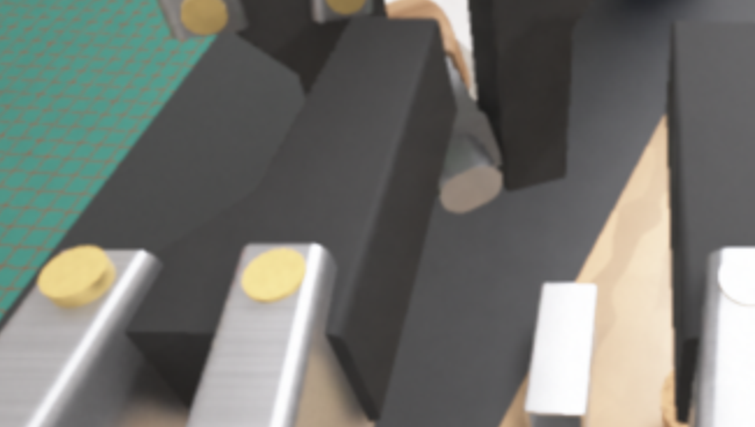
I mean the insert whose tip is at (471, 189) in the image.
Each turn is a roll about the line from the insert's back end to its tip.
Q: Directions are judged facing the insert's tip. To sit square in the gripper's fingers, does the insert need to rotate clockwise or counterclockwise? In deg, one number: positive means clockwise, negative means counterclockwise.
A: 13
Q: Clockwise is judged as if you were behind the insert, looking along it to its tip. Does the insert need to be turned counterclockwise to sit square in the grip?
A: yes
